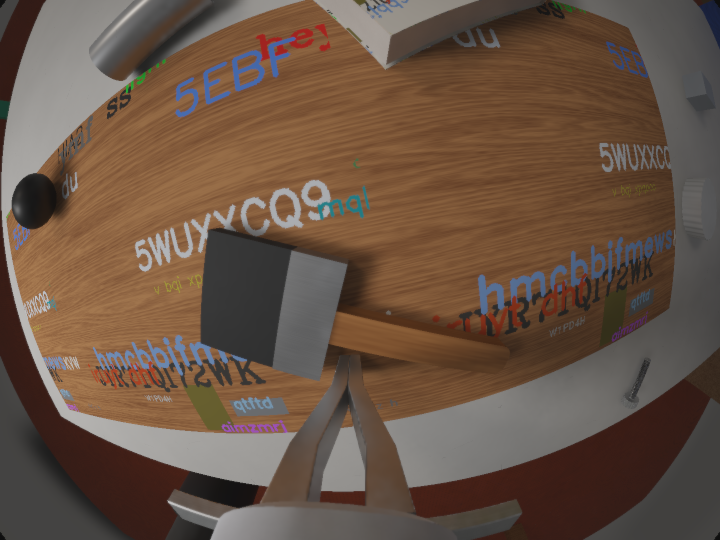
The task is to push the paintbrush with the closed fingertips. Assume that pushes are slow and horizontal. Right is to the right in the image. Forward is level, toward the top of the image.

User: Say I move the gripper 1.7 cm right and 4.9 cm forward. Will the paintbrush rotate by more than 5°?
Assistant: Yes.
